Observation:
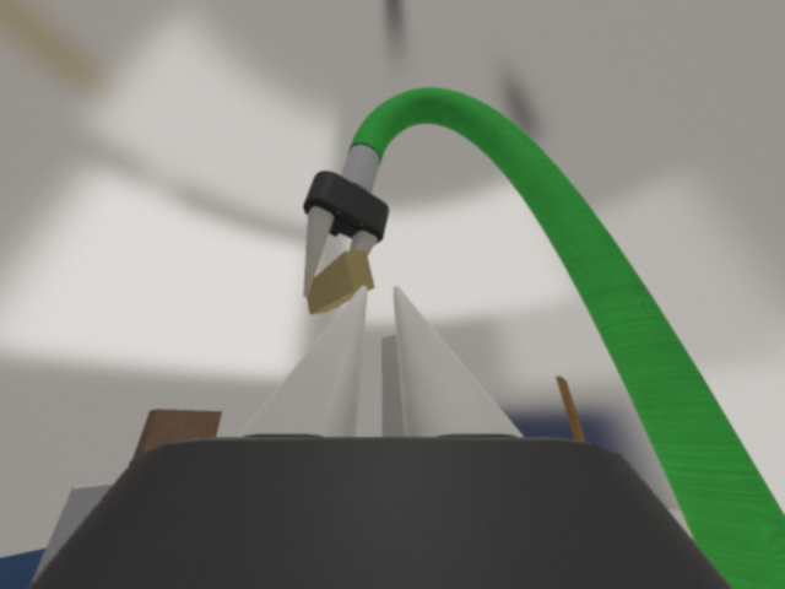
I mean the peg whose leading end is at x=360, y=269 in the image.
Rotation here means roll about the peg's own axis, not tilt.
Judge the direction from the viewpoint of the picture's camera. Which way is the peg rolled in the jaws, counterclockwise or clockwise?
counterclockwise
